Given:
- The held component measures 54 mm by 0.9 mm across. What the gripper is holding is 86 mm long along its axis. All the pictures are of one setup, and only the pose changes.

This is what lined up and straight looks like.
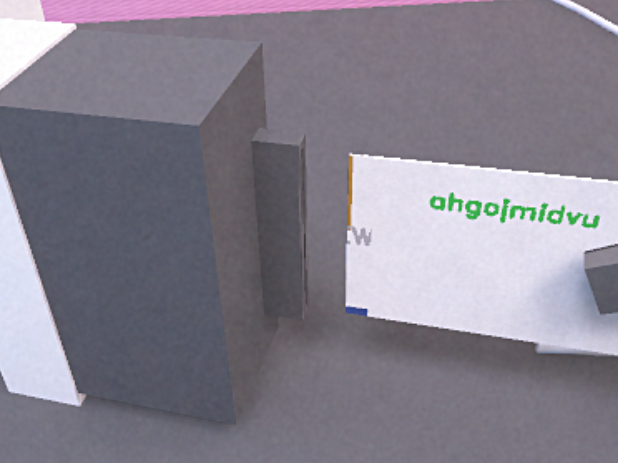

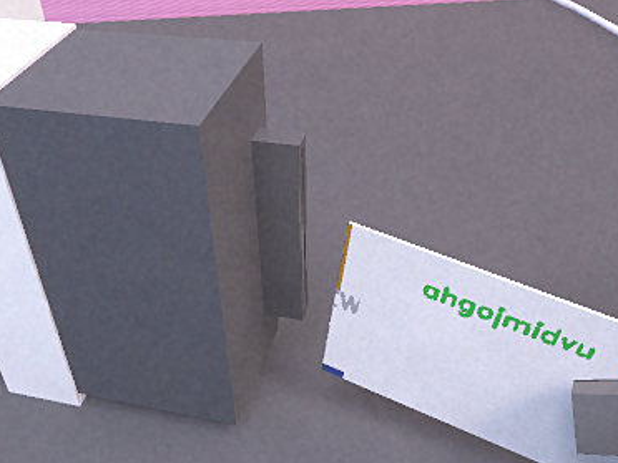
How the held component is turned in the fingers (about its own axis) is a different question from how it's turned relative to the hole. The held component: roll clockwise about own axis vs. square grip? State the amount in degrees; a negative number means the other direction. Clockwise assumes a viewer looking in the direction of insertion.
-20
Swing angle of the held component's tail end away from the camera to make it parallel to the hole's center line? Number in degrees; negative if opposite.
+3
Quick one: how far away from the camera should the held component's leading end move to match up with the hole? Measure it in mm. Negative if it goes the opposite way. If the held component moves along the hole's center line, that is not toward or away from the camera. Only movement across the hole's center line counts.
+13.6
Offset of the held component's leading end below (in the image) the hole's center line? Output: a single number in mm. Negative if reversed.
+17.4
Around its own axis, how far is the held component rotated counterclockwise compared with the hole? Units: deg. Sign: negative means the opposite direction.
+1
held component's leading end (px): (334, 302)
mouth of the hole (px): (304, 234)

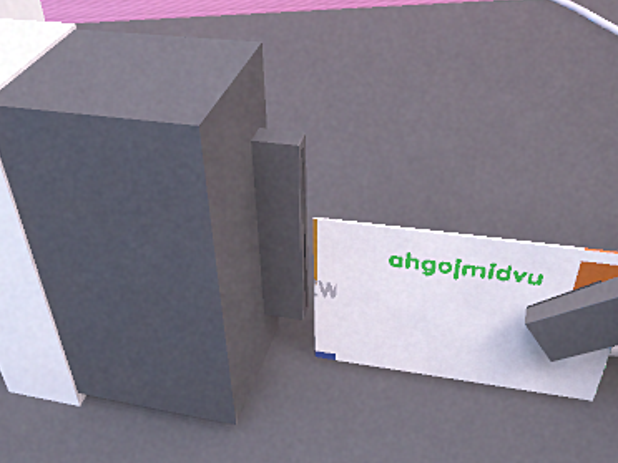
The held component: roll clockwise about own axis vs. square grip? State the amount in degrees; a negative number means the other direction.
0
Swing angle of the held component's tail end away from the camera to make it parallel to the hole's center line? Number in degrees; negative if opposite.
-1
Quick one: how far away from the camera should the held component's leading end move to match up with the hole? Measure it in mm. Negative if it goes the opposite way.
-12.0
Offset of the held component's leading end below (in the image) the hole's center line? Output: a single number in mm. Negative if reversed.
+16.5
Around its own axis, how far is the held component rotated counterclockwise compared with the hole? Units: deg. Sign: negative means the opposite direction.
0
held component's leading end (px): (314, 292)
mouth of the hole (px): (304, 234)

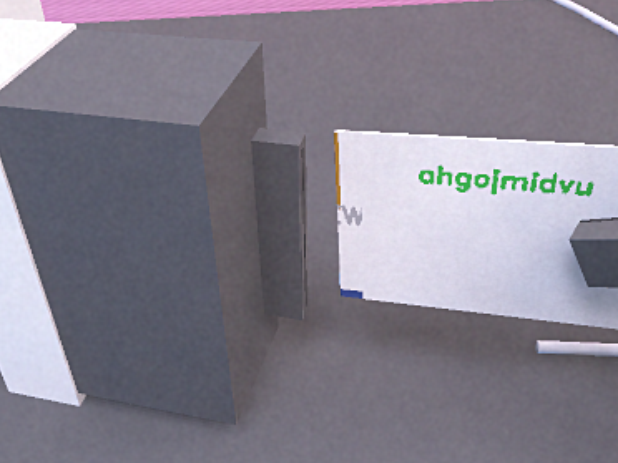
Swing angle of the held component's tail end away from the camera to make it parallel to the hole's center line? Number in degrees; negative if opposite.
+2
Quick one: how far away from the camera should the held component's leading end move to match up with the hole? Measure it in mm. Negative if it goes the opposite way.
+3.9
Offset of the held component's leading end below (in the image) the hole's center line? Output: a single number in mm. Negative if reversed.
-5.1
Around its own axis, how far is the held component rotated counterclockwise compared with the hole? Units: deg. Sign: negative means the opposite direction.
0
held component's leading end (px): (337, 219)
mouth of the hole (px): (304, 234)

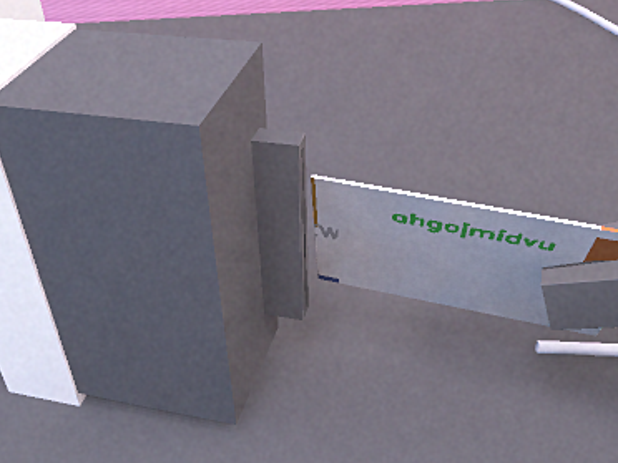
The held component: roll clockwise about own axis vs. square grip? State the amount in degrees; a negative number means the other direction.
-22
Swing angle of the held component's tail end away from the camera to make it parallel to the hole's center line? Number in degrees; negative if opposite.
-2
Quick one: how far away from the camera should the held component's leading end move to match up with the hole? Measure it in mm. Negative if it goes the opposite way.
-2.2
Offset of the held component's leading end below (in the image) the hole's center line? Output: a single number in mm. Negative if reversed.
-0.9
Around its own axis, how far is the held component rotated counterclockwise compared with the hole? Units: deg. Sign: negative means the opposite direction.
+22
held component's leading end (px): (314, 232)
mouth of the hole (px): (304, 234)

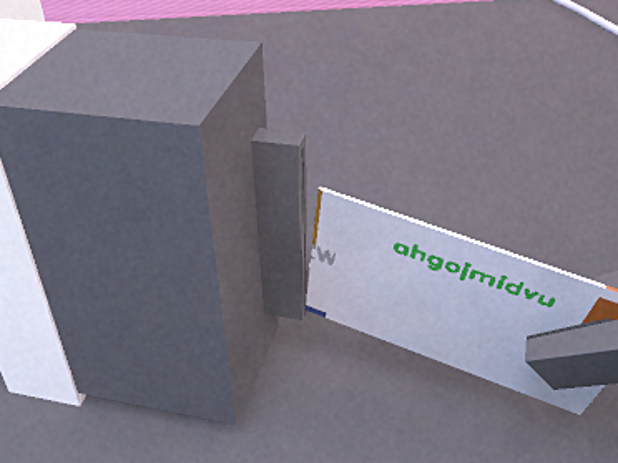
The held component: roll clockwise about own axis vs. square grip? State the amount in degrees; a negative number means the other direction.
+2
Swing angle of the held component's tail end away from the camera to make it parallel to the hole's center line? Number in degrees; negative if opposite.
-1
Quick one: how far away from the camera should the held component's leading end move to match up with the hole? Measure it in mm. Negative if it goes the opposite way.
+5.6
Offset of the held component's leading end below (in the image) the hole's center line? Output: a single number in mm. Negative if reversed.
+5.5
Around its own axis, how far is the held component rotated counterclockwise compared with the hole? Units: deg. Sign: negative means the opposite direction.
+13
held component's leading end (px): (311, 254)
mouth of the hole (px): (304, 234)

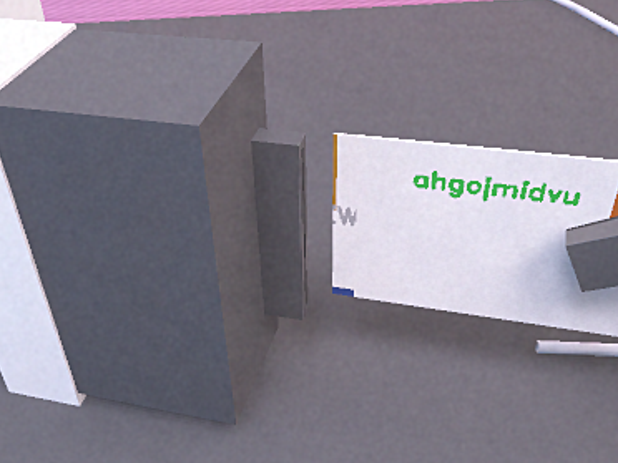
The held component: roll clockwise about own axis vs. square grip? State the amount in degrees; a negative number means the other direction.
0
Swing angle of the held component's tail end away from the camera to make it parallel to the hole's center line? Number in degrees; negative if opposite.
0
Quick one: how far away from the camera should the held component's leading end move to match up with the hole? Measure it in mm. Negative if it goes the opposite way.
-1.8
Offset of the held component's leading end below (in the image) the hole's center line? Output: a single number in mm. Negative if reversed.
-5.1
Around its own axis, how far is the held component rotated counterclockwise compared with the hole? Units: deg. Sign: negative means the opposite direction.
0
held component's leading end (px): (332, 219)
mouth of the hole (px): (304, 234)
